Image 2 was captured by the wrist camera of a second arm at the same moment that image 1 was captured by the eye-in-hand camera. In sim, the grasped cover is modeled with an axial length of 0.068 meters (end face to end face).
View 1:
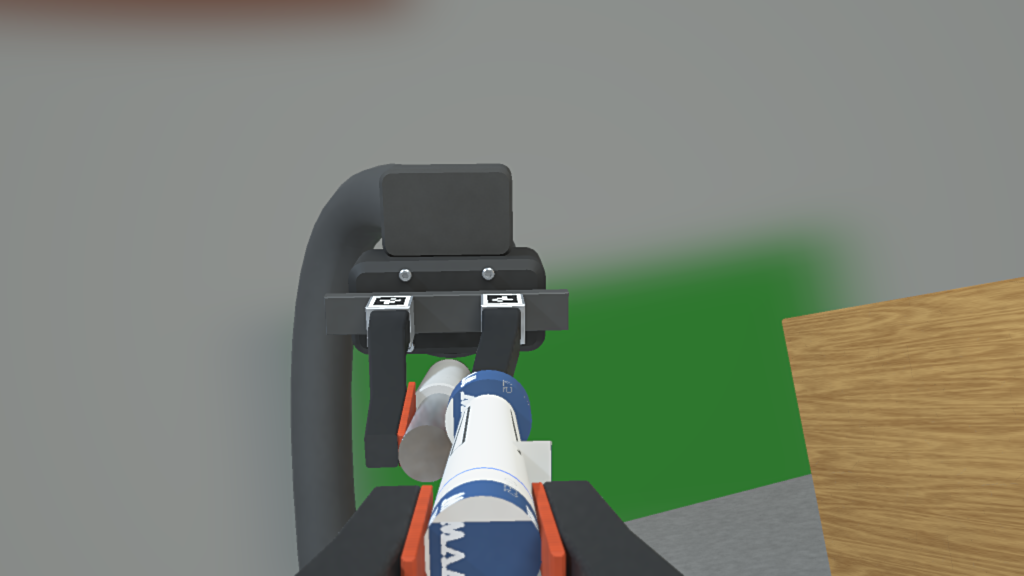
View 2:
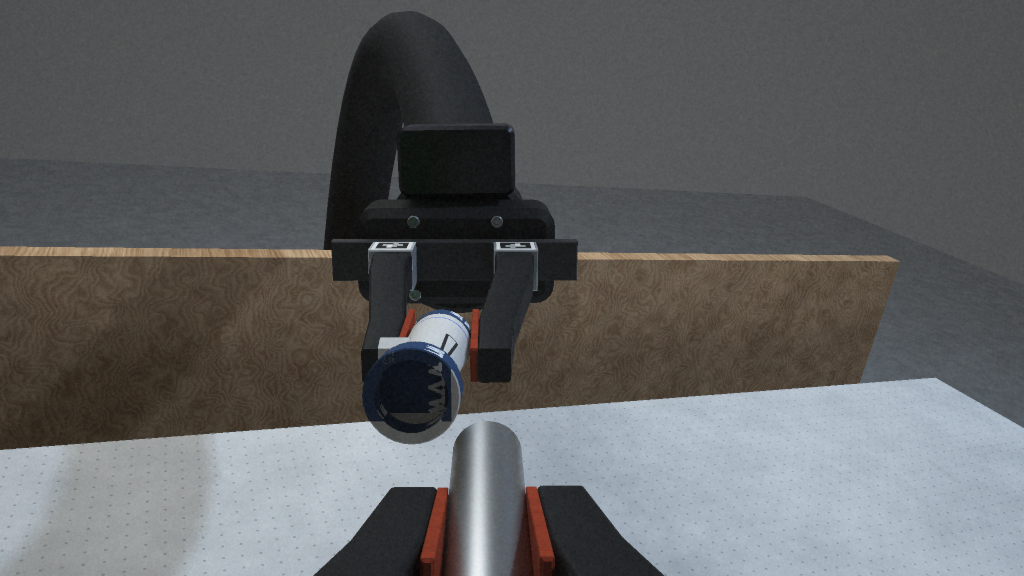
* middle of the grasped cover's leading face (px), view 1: (489, 409)
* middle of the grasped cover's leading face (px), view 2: (411, 396)

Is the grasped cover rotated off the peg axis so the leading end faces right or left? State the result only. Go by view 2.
left

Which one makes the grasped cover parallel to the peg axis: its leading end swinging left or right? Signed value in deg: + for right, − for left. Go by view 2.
3
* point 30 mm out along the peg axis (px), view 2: (487, 394)
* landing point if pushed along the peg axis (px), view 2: (409, 403)
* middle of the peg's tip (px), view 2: (487, 453)
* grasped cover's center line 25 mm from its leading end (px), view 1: (487, 448)

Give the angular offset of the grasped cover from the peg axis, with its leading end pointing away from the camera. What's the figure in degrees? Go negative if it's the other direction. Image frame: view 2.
-9

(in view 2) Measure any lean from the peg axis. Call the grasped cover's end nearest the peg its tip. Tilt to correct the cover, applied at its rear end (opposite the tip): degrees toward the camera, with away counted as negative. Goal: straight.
9°
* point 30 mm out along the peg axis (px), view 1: (416, 485)
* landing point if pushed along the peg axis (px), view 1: (488, 407)
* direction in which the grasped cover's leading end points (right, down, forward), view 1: [-0.01, -0.16, 0.99]

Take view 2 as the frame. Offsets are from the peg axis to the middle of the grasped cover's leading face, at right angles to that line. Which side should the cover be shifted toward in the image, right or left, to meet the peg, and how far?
Right, 15.8 mm

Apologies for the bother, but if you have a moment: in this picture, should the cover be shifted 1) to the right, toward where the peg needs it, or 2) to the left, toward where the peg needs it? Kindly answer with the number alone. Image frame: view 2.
1

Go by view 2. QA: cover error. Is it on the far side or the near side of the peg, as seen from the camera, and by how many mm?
Near side, 8.7 mm

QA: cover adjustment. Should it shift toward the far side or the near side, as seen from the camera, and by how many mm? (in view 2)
Far side, 8.7 mm
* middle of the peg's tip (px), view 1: (426, 453)
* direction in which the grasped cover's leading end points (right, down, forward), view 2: [0.00, 0.09, -1.00]
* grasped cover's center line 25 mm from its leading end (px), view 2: (425, 371)
